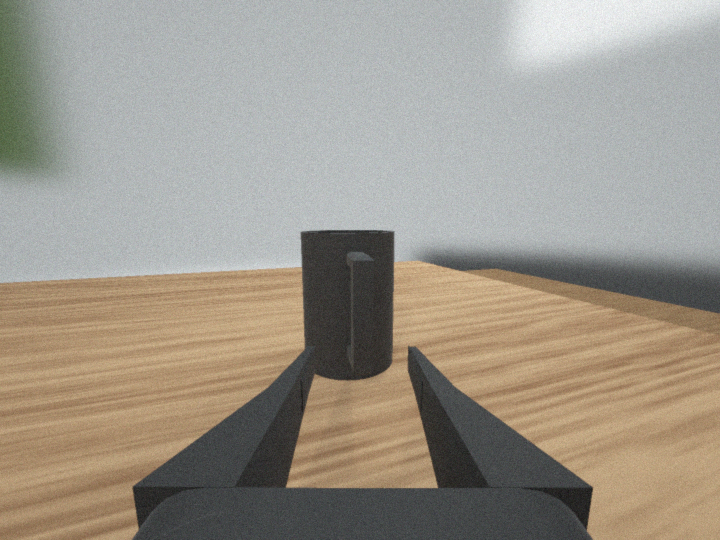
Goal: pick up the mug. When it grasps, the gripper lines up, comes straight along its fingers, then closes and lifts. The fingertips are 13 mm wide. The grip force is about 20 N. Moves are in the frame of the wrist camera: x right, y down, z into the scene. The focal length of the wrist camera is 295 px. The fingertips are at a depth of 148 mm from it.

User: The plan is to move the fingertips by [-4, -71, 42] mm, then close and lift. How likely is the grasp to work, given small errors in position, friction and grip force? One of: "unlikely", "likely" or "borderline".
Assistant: unlikely
